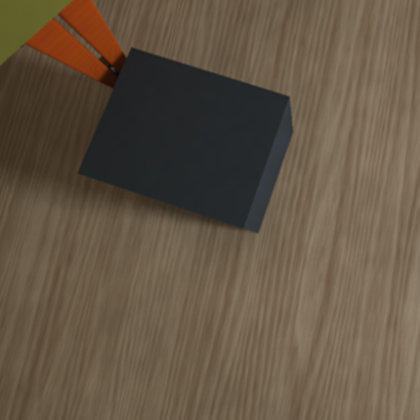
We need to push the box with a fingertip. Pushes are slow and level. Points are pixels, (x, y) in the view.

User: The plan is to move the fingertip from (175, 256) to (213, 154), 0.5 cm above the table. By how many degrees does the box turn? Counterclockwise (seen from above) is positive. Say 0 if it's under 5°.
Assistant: 0
